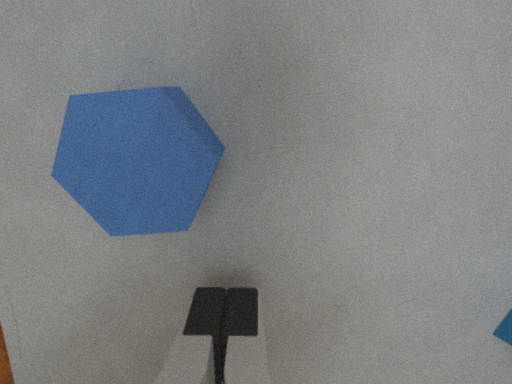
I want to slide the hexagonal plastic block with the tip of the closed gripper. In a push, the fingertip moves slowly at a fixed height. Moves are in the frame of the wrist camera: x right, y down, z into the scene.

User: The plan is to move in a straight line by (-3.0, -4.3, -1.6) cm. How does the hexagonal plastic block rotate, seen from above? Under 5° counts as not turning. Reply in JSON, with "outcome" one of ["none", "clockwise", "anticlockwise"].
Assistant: {"outcome": "clockwise"}

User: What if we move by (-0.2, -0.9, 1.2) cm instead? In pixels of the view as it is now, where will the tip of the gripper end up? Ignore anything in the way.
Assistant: (225, 276)

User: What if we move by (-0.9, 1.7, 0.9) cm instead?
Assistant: (206, 347)
